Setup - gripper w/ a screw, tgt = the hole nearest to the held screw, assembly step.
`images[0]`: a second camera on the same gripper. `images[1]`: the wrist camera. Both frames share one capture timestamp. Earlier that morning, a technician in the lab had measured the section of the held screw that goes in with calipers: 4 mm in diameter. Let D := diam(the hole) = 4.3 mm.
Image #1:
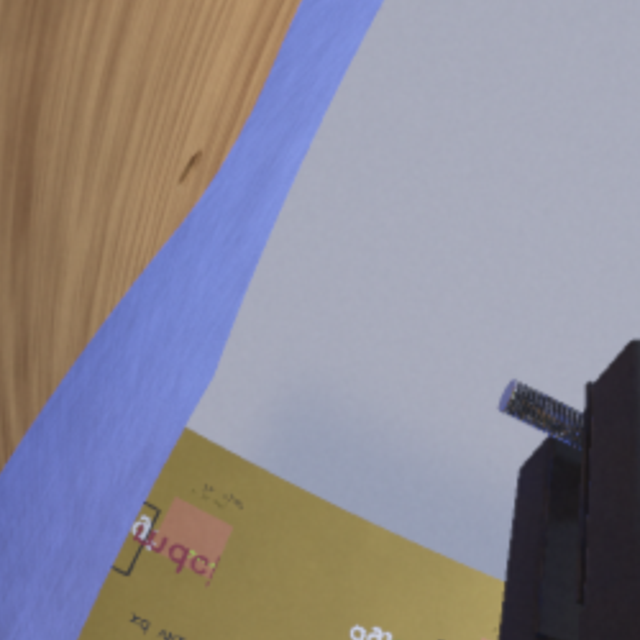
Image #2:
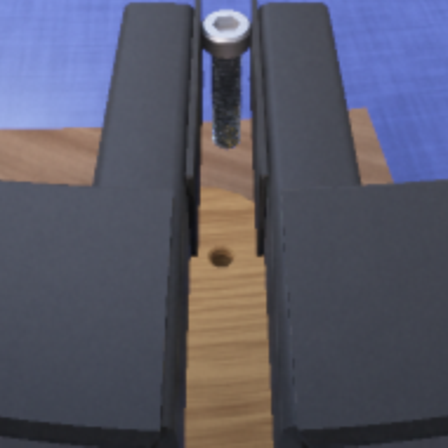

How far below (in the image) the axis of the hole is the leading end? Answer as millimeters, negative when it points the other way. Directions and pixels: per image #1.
+4.2
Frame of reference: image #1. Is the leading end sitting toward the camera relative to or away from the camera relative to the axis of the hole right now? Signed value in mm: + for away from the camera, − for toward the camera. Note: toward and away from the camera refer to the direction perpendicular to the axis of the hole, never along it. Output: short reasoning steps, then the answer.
Image #1: leading end at x=506, y=394, hole at x=189, y=171
Image #2: leading end at x=226, y=139, hole at x=221, y=257
Let g be the gap along the axis, d the offset away from image #1's camera, and s the offset downward in image #1
s ≈ 4.2 mm
In image #1 it looks 39.3 mm out along the axis: 0.97 g + 0.23 d - 0.01 s = 39.3
In image #2 it looks 0.3 mm across the axis (right is positive): 0.61 d + 0.8 s = 0.3
Solving: g = 41.7 mm, d = -5.0 mm
Answer: -5.0
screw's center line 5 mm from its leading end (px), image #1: x=547, y=414
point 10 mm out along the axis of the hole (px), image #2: x=222, y=228
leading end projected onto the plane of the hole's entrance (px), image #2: x=222, y=286
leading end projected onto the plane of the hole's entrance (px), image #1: x=160, y=200
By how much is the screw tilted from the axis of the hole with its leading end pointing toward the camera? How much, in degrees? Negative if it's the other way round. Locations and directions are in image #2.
+1
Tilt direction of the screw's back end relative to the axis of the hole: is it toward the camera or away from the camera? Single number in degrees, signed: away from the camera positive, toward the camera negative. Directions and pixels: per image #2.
+1
